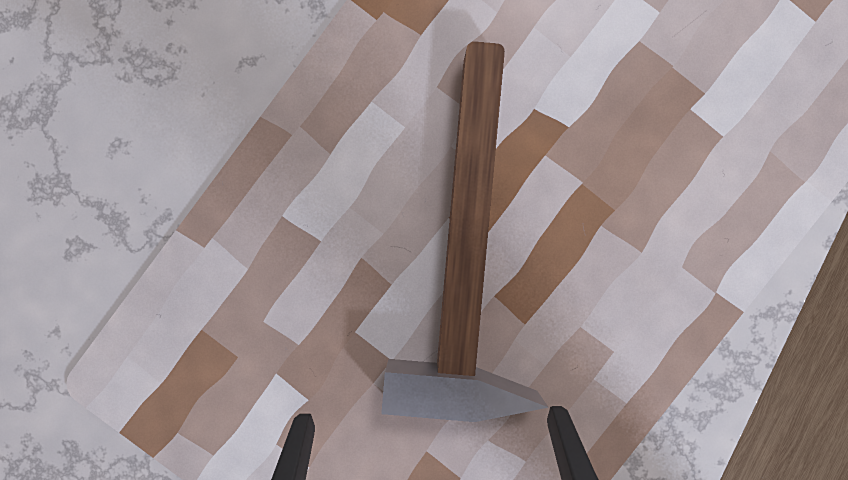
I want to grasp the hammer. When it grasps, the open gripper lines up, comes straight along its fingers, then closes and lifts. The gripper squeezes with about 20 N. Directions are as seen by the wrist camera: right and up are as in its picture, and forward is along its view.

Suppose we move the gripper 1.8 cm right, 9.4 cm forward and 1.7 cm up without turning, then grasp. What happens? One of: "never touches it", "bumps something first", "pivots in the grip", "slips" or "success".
success

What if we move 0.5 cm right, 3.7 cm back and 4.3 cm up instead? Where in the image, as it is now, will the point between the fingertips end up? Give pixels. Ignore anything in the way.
[454, 291]

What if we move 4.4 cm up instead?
[430, 271]

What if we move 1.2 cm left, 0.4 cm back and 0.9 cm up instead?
[390, 390]

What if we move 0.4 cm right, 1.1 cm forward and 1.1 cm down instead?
[443, 437]
